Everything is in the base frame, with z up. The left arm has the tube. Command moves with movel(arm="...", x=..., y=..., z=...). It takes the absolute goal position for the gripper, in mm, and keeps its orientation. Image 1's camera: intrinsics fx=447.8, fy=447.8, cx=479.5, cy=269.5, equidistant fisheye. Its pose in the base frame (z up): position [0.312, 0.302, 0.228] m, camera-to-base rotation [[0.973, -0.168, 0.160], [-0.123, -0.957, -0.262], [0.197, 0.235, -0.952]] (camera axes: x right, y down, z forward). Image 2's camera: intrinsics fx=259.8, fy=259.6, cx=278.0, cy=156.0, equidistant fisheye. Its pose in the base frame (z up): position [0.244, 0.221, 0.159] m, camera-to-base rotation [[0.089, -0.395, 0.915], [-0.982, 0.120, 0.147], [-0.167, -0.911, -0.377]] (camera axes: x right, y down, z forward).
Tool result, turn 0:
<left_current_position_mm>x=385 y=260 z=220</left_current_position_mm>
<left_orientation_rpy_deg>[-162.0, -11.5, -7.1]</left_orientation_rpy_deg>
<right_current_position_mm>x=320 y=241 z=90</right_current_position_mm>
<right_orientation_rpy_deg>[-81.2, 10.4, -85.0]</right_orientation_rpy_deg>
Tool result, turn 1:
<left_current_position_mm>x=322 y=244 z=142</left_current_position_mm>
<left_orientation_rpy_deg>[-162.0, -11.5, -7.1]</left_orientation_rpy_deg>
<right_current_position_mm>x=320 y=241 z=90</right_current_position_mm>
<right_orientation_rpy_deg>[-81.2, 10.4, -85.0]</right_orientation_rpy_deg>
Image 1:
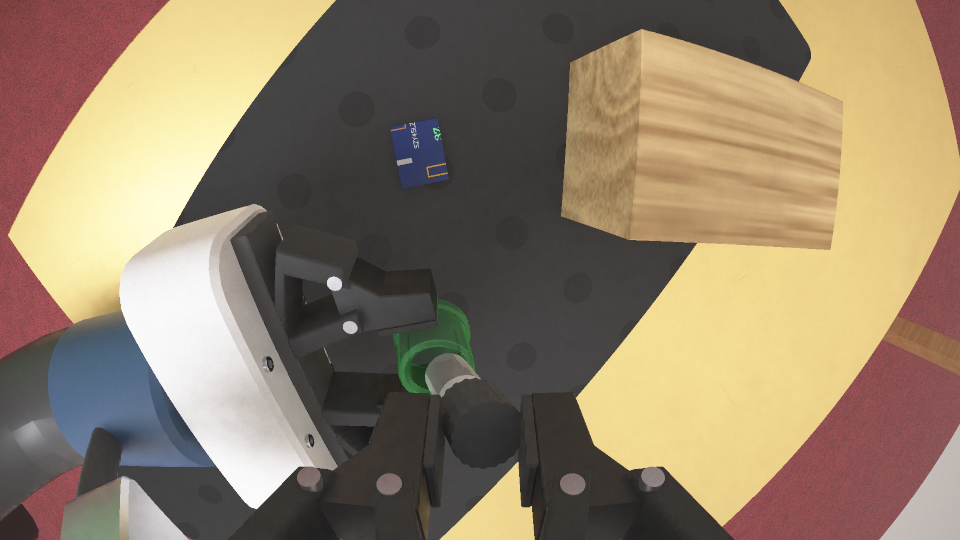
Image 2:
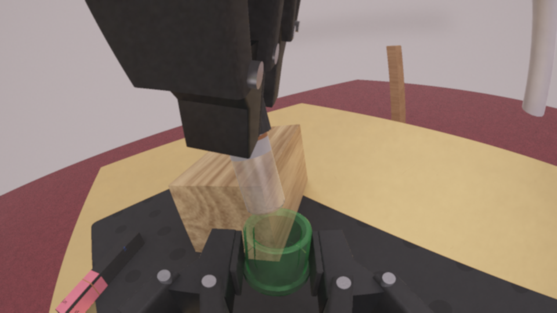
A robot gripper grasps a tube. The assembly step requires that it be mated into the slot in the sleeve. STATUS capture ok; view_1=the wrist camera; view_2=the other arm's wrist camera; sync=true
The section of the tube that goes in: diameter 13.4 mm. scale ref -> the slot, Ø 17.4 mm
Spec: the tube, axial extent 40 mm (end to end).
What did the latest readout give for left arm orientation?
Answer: [-162.0, -11.5, -7.1]
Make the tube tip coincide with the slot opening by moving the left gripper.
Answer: movel(arm="left", x=319, y=241, z=134)
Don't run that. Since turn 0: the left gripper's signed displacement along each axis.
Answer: x=-63 y=-16 z=-78
